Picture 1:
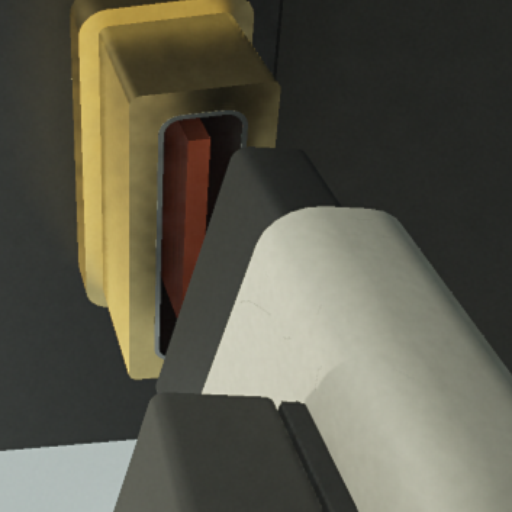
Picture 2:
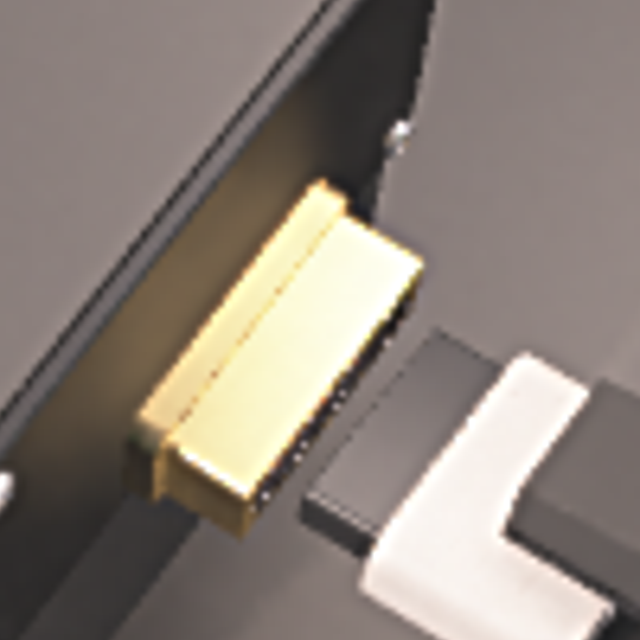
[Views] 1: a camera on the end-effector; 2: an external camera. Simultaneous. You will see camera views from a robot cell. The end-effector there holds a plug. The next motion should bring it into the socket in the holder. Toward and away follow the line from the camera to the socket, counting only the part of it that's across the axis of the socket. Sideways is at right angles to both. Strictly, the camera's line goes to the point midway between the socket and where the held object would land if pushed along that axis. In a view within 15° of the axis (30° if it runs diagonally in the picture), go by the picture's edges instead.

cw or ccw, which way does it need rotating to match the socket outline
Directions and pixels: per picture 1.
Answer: ccw
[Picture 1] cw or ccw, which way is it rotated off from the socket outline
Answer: cw
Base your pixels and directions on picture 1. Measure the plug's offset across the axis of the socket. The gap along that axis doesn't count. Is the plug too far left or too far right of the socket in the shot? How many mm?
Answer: Right, 1 mm
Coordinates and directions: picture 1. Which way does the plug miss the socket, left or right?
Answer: right
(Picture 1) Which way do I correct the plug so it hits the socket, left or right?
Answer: left
